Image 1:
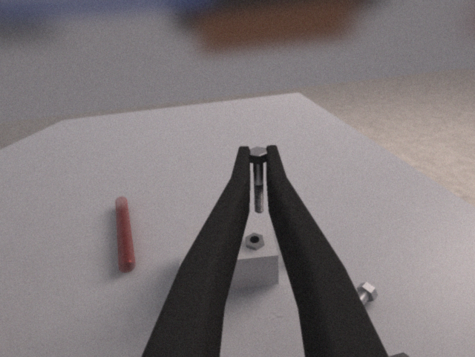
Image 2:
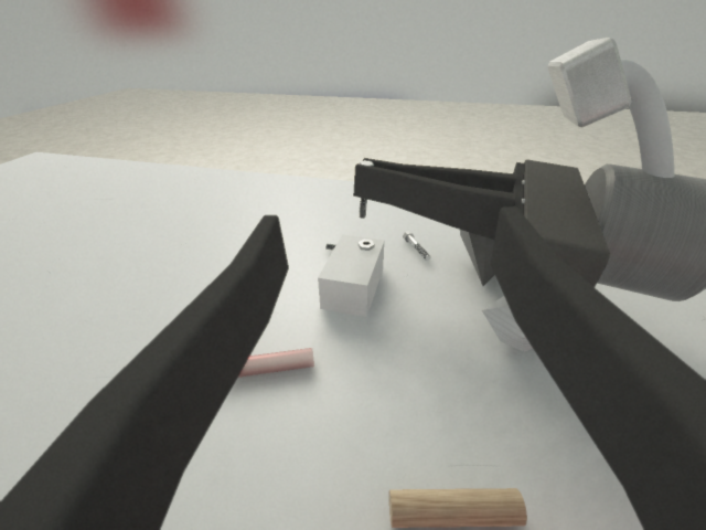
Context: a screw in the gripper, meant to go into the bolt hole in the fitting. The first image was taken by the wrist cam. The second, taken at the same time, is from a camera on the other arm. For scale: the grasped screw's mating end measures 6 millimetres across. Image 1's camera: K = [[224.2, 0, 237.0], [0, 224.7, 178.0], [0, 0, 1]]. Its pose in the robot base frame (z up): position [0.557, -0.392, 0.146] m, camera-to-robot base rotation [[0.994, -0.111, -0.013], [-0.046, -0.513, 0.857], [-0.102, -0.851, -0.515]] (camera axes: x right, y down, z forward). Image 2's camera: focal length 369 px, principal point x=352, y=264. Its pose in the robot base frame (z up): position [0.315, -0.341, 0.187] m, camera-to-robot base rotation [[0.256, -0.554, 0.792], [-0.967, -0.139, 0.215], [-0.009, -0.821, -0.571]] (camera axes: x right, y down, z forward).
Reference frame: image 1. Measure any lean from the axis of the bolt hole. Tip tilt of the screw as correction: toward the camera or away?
As correction, the tip should be tilted 3° toward the camera.
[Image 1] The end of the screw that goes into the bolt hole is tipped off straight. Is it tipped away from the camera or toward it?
away
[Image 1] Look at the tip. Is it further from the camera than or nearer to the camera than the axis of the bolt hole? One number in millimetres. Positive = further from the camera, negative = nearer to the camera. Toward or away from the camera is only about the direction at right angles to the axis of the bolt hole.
+5.0
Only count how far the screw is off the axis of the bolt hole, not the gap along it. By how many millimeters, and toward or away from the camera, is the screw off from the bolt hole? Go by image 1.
5.0 mm away from the camera.
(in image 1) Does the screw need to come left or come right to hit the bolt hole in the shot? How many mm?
Left, 4.4 mm
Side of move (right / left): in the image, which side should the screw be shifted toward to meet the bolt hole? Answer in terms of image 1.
Left
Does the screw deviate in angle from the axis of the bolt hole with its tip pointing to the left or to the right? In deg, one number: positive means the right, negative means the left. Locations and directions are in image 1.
-2
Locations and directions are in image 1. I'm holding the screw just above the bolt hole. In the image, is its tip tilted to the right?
No
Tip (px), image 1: x=259, y=210
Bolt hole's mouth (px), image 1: x=254, y=239
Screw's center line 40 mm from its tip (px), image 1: x=258, y=155
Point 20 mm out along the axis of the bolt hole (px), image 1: x=252, y=216
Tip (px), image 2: x=362, y=217
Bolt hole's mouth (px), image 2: x=366, y=243
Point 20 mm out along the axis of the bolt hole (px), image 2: x=366, y=221
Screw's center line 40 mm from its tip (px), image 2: x=366, y=167
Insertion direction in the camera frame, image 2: [0.01, 0.82, 0.57]
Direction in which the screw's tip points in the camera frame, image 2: [-0.06, 0.83, 0.56]
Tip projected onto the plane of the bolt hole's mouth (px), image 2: x=362, y=239
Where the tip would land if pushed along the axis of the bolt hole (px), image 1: x=260, y=233
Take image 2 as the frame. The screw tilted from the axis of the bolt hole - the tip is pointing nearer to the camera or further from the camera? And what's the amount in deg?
Nearer, 1 degree
